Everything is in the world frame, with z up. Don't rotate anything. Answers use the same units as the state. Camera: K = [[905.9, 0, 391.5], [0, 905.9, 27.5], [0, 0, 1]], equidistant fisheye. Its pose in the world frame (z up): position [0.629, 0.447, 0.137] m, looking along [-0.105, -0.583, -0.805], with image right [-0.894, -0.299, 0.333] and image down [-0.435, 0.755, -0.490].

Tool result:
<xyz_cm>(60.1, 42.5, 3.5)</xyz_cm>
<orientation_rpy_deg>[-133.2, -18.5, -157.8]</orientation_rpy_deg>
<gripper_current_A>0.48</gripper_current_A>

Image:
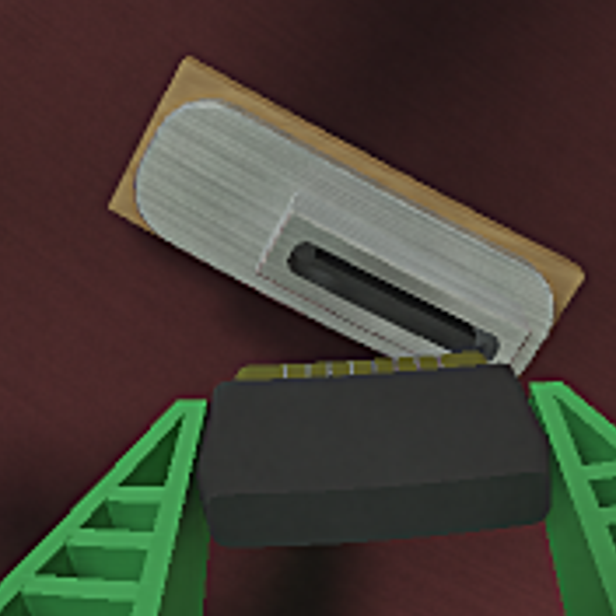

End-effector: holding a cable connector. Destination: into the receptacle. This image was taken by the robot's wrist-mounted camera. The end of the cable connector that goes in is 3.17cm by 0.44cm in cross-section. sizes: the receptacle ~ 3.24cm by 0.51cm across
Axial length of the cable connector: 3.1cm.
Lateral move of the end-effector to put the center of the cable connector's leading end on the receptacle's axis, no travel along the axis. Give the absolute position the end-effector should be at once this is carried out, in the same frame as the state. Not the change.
(59.9, 42.0, 3.9)
